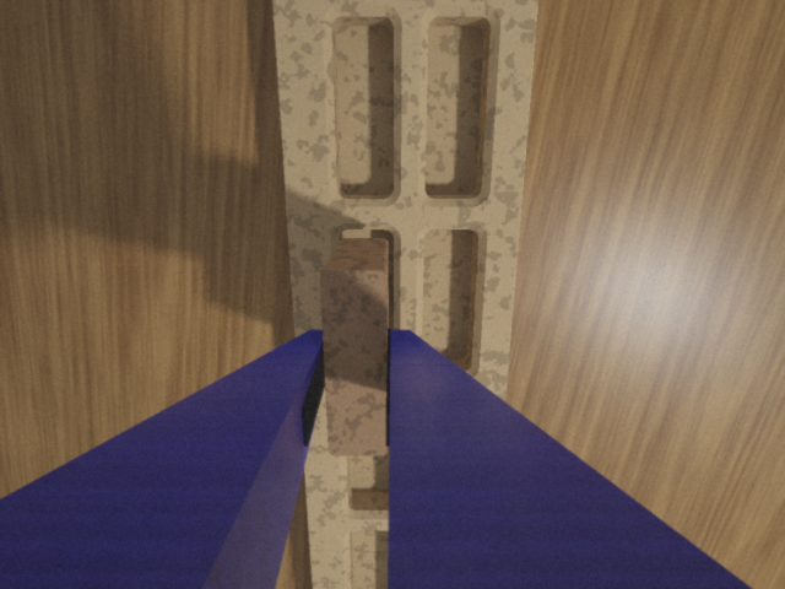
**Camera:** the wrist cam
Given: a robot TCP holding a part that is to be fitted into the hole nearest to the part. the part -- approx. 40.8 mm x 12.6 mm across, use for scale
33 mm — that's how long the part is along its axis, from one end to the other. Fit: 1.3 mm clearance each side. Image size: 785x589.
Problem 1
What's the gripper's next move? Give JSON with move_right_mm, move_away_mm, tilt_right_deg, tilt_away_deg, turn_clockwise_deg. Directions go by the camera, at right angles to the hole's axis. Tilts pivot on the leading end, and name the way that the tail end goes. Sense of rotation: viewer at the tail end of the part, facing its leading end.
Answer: {"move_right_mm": 0.2, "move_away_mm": 0.7, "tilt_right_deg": 0, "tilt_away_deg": 0, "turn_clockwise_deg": 0}
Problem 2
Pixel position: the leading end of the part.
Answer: (365, 313)
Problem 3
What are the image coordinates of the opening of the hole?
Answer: (366, 306)
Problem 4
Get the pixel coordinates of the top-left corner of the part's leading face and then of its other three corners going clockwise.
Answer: (339, 238), (388, 238), (388, 381), (344, 381)
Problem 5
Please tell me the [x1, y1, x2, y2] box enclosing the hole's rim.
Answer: [337, 230, 393, 374]
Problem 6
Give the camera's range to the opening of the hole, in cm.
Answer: 13.2 cm
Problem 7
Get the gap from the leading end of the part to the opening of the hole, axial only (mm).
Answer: 7.6
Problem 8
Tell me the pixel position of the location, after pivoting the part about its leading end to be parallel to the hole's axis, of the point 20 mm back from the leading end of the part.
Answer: (360, 342)
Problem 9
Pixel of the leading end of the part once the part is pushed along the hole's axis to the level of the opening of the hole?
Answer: (366, 304)
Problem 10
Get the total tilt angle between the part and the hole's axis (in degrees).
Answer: 0
